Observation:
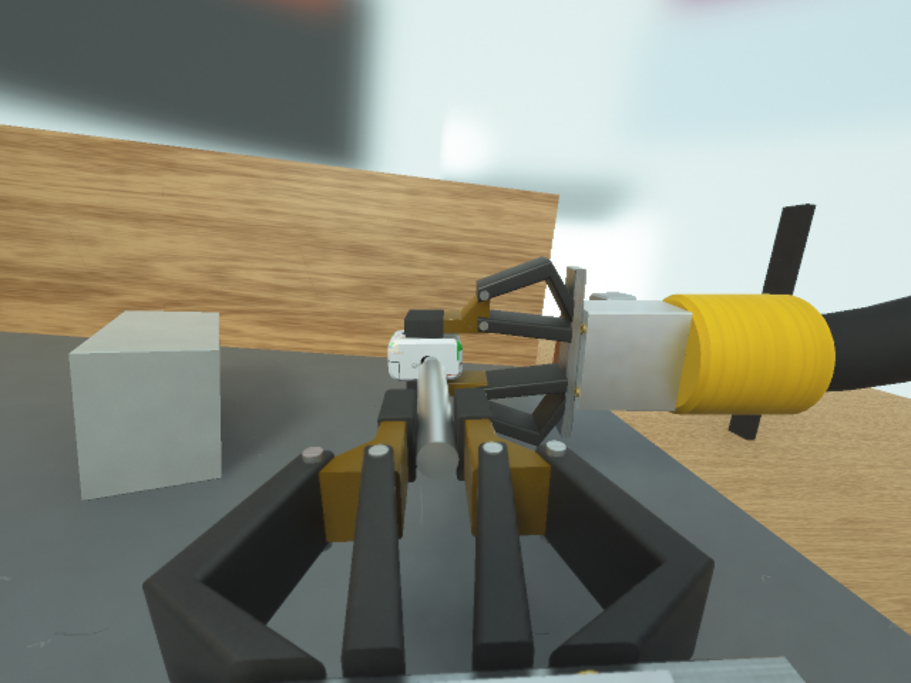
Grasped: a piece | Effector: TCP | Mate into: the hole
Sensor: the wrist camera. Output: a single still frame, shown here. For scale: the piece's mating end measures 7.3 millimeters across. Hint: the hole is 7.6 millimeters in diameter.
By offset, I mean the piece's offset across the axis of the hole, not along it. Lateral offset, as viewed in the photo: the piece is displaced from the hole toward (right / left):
Right
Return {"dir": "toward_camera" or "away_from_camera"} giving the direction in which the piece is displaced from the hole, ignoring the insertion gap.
{"dir": "toward_camera"}
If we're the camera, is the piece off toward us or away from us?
toward us
